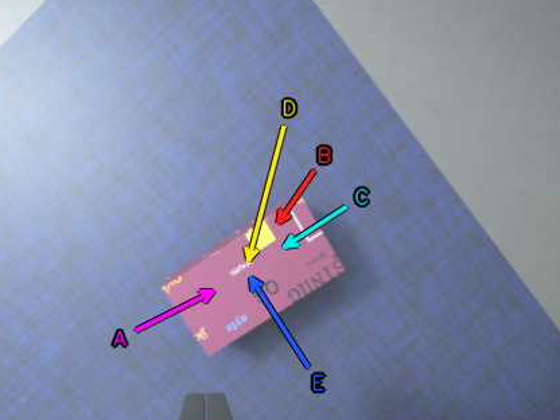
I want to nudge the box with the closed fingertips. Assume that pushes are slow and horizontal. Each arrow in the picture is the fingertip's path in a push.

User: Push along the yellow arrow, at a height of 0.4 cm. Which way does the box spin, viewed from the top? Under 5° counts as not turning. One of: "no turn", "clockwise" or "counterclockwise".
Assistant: clockwise
